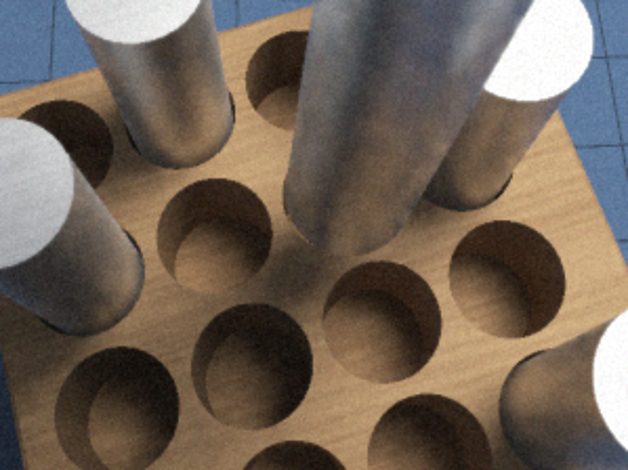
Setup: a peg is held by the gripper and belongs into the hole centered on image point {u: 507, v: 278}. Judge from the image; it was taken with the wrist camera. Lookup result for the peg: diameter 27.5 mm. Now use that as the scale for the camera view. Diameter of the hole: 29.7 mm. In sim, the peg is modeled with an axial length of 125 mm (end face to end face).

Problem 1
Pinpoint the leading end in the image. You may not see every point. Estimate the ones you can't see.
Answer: [348, 193]
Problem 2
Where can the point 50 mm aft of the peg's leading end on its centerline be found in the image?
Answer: [376, 112]
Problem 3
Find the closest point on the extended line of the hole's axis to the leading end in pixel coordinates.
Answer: [545, 242]
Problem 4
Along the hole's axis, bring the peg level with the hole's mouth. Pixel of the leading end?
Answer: [340, 236]
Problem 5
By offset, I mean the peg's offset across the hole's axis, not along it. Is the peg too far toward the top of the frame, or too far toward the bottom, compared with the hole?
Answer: Too far toward the top
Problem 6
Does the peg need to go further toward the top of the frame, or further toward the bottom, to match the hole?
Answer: Further toward the bottom
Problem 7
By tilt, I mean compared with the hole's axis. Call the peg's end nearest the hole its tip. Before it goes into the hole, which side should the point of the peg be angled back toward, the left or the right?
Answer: It should be angled back toward the right.
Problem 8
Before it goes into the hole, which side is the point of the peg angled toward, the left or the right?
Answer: It's angled toward the left.
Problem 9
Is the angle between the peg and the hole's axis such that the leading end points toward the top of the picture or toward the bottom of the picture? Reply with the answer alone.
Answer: down
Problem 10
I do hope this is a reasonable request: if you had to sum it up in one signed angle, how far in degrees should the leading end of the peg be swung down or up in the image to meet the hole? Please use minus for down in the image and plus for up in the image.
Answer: +2°
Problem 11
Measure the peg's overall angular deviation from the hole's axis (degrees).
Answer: 4°
